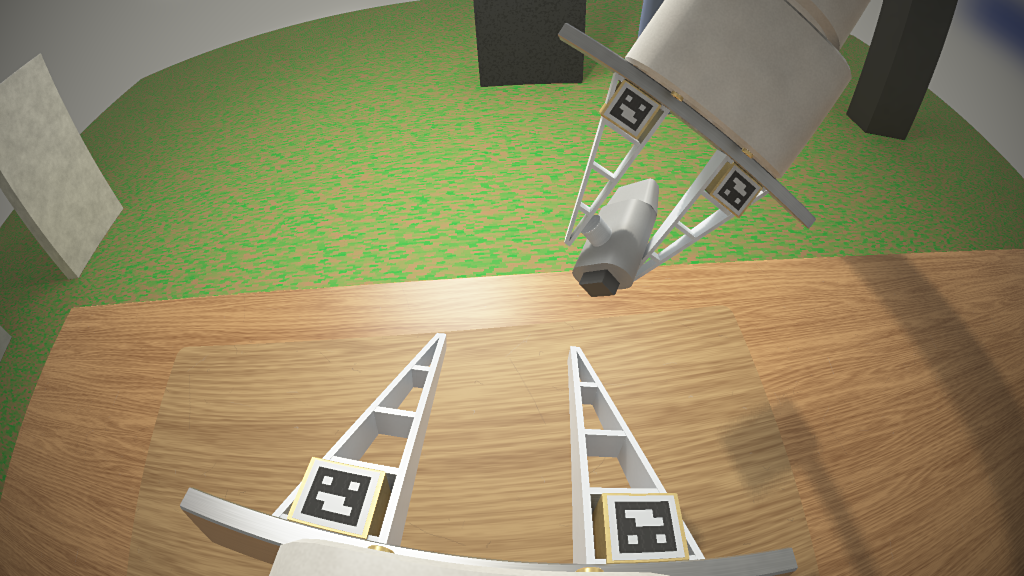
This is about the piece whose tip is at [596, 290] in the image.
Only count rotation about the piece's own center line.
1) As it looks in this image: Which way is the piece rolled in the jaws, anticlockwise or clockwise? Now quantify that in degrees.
Clockwise, 23 degrees
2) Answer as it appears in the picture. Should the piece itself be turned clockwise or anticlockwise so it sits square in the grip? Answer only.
Anticlockwise
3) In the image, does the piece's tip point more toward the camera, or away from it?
Toward
